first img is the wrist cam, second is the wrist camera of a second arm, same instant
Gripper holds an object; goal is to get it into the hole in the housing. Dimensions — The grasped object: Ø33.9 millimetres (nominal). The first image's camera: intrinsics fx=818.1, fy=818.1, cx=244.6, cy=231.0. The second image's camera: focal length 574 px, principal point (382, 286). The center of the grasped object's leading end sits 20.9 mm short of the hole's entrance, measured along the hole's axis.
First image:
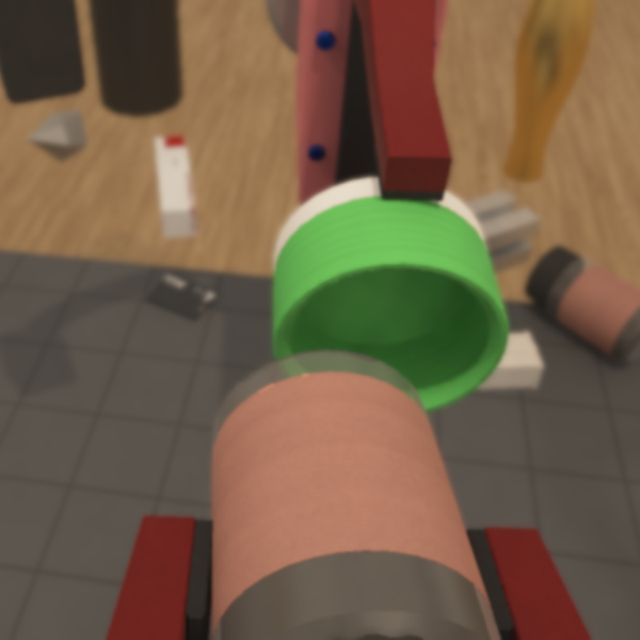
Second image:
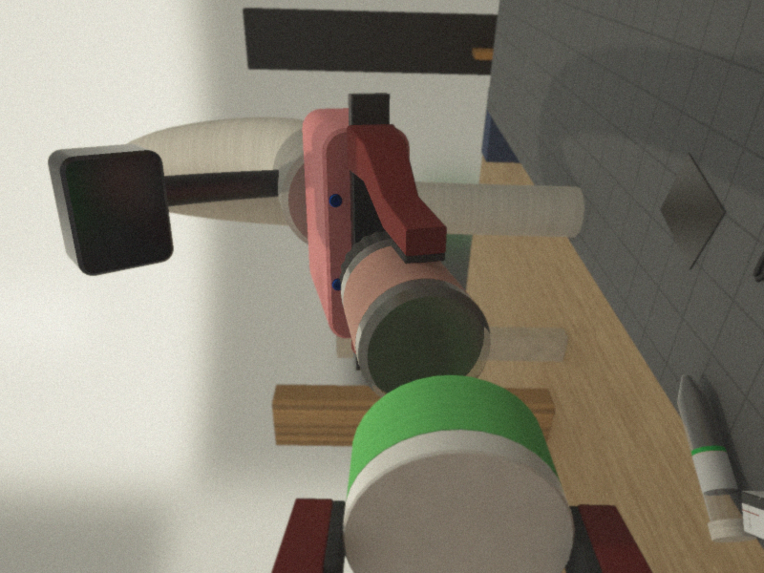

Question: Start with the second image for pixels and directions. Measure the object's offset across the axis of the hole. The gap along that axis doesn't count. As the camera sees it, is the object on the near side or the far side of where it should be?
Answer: the near side
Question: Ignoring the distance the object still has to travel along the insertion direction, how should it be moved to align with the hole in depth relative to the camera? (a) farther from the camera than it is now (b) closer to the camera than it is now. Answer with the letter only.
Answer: a
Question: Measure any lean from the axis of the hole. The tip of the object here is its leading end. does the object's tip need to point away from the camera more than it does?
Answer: yes
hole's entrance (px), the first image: (389, 347)
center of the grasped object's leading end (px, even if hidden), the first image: (318, 426)
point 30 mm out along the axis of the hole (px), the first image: (409, 494)
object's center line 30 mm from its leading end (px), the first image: (344, 590)
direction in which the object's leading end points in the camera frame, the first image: [-0.03, -0.49, 0.87]
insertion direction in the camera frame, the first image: [0.03, -0.65, 0.76]
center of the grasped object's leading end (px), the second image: (427, 353)
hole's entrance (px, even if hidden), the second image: (447, 455)
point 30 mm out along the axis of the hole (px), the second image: (439, 381)
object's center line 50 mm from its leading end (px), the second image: (391, 284)
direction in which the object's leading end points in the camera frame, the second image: [0.16, 0.34, -0.93]
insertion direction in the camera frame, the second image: [-0.03, 0.40, -0.92]
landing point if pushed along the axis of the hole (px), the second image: (431, 403)
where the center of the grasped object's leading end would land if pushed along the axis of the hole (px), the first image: (314, 330)
